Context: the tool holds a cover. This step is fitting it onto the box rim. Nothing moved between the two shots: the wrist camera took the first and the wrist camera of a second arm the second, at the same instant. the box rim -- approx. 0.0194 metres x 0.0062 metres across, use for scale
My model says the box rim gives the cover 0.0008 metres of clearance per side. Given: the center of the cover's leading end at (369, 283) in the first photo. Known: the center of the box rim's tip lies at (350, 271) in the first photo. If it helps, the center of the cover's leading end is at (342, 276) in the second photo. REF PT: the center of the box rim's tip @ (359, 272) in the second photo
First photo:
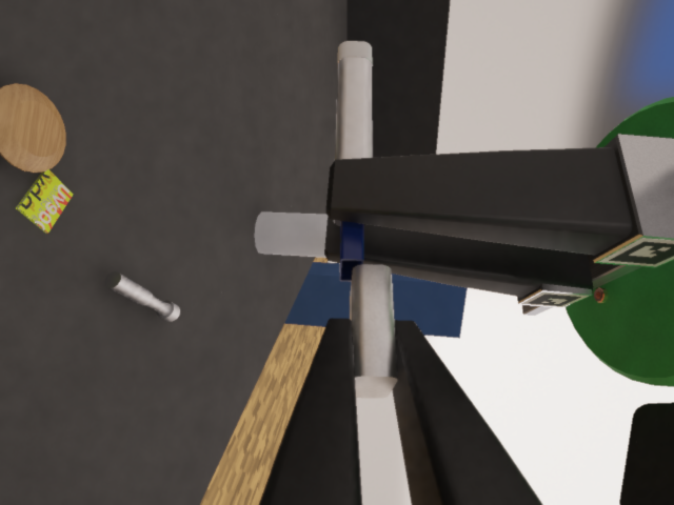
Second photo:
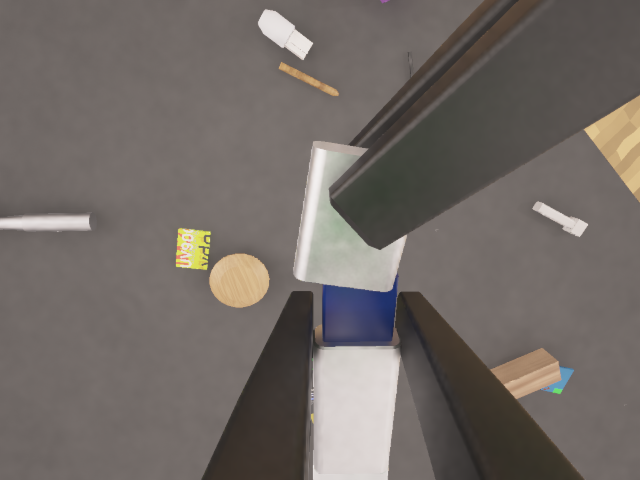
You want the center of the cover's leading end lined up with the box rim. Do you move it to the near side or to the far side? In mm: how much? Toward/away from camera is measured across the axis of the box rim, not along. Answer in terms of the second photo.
Far side, 6.3 mm
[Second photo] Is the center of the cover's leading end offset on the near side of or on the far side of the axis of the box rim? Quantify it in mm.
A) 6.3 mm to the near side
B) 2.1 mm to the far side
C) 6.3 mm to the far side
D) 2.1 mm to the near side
A
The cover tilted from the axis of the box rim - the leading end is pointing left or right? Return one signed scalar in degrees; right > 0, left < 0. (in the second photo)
-9
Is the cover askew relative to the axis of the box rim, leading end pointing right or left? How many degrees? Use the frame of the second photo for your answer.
Left, 9°
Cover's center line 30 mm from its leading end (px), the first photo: (371, 387)
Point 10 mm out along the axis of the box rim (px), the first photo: (350, 304)
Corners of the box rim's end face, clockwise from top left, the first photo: (340, 258), (364, 259), (359, 282), (339, 281)
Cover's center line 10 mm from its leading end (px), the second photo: (350, 239)
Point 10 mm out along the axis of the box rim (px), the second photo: (361, 236)
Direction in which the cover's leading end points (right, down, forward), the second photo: [-0.16, 0.91, 0.39]
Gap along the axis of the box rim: 2.0 mm
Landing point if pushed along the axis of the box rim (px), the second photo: (341, 283)
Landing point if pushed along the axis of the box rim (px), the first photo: (369, 277)
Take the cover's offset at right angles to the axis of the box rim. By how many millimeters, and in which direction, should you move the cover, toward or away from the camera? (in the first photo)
5.5 mm toward the camera
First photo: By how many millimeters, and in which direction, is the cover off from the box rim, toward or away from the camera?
5.5 mm away from the camera
